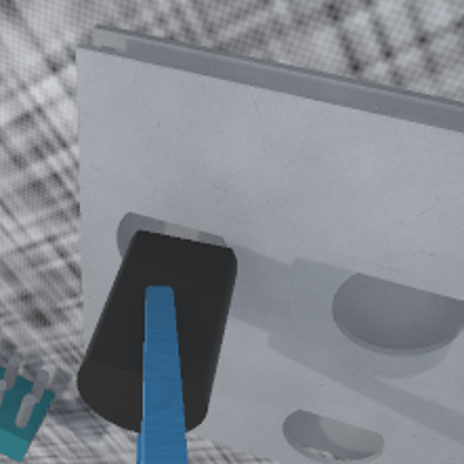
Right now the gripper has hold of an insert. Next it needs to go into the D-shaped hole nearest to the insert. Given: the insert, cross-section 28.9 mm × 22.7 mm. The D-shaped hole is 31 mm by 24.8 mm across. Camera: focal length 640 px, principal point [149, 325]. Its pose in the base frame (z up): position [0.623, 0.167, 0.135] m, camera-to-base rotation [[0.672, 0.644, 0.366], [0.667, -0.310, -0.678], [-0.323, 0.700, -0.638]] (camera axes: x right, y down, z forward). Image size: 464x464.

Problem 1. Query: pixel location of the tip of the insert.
[181, 263]
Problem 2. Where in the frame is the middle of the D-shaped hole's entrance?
[171, 251]
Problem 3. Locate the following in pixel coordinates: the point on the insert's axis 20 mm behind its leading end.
[164, 318]
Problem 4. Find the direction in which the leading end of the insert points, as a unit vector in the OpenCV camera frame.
[0.23, -0.72, 0.65]
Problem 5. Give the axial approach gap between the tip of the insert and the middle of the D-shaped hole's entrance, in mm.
3.1
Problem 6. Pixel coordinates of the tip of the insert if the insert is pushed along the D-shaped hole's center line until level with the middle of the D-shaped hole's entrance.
[185, 255]
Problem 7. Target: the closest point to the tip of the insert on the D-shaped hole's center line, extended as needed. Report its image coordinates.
[168, 259]
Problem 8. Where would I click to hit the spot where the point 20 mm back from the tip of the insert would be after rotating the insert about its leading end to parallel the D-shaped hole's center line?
[157, 316]
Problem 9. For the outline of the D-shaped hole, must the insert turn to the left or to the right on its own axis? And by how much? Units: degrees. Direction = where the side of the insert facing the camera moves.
0 degrees
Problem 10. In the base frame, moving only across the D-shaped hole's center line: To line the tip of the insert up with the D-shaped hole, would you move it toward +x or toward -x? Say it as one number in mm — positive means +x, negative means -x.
-2.8
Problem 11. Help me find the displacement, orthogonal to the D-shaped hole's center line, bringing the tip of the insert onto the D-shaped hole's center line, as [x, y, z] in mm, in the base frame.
[-2.8, -2.4, 0.0]
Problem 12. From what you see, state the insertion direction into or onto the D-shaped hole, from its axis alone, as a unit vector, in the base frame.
[0.00, 0.00, -1.00]
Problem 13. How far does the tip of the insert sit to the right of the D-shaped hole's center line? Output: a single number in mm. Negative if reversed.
3.6
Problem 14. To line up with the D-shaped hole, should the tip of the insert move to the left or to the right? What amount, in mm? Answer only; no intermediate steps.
3.6 mm left
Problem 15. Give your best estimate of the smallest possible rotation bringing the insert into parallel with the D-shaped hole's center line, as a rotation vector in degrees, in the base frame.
[4, -4, 0]
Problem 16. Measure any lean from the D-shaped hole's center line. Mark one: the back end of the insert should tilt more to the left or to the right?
left
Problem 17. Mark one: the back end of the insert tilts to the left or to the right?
right
